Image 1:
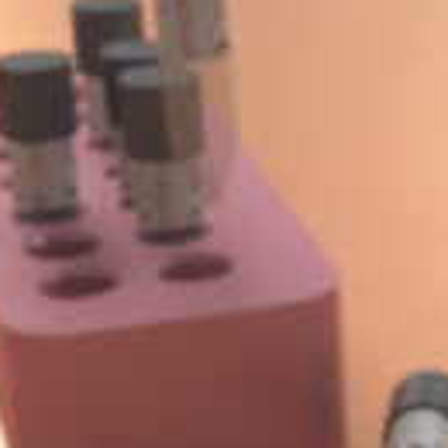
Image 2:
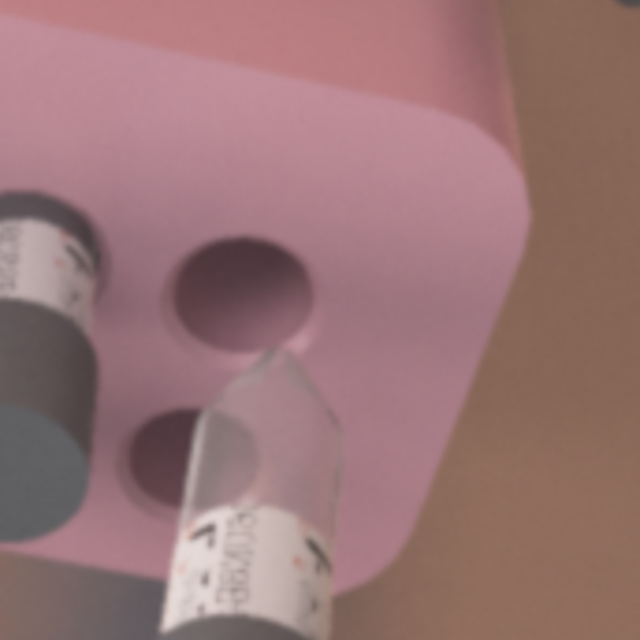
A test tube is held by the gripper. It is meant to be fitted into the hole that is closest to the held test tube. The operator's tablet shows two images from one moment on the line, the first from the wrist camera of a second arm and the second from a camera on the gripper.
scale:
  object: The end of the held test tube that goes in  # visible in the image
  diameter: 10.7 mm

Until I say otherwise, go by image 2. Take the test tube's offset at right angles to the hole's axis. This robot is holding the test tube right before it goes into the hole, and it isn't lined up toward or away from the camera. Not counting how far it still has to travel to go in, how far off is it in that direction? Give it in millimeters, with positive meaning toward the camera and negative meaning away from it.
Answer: +2.7 mm
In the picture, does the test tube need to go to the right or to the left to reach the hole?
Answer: It needs to go to the left.
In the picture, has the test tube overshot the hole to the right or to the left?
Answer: It has overshot to the right.
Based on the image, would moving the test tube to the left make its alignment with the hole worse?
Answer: No
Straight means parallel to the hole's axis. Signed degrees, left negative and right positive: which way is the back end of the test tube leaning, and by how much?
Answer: -5°
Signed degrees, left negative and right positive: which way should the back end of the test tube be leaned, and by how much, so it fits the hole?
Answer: +5°
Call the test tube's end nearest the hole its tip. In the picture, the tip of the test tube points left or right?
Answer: right
